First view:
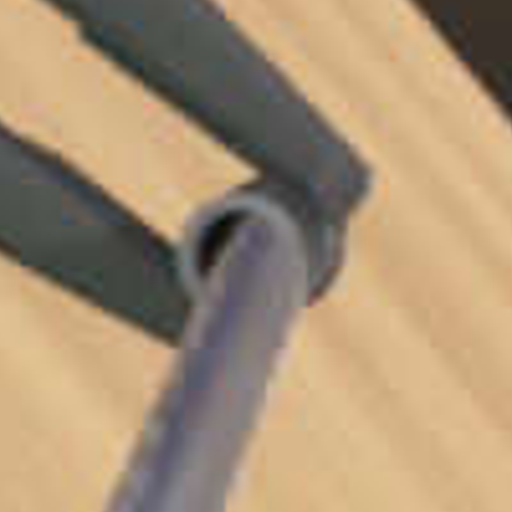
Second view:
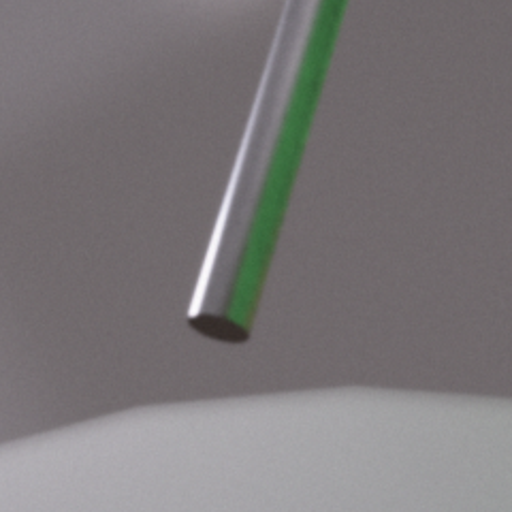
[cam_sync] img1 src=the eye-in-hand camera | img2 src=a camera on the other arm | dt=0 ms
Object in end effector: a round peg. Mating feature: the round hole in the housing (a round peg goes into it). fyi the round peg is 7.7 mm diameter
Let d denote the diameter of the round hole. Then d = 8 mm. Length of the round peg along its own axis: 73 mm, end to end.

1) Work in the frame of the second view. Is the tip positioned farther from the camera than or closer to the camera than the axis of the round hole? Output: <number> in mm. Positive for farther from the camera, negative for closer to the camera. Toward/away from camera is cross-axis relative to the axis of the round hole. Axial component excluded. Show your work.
Tip at (218, 328), round hole at (227, 419)
Gap along the axis ≈ 11.5 mm
Pushed straight in, it lands at (218, 423)
Its miss has a component of 4.0 px farther from the camera
Scale that way ≈ 1.28 px/mm
Offset = 4.0 / 1.28 = 3.1 mm
So: +3.1
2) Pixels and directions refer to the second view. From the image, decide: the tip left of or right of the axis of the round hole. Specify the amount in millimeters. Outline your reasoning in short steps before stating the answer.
Tip at (218, 328), round hole at (227, 419)
Gap along the axis ≈ 11.5 mm
Pushed straight in, it lands at (218, 423)
Its miss has a component of 8.8 px left
Scale that way ≈ 8.6 px/mm
Offset = 8.8 / 8.6 = 1.0 mm
So: left, 1.0 mm
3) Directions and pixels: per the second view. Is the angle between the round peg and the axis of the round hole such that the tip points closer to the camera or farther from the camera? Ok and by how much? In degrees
closer, 9°
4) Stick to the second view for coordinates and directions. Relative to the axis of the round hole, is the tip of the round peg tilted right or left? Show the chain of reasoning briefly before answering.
Tip at (218, 328)
30 mm back along its center line: (283, 114)
If it were straight, that would be at (219, 88)
The difference has a component of 65.2 px right
At about 8.07 px/mm, that's 65.2 / 8.07 = 8.1 mm
Its rear end leans asin(8.1 / 30) = 16° that way, so its tip points left
So: left
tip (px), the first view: (262, 274)
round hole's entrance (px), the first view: (239, 256)
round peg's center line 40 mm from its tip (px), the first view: (182, 472)
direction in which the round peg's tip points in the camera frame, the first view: [0.12, -0.35, 0.93]
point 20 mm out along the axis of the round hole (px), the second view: (227, 250)
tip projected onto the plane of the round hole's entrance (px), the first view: (274, 269)
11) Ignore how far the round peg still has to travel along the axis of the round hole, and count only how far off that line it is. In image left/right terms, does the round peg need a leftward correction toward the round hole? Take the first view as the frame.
Yes
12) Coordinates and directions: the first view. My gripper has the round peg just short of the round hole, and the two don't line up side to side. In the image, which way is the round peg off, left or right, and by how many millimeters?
Right, 3.1 mm
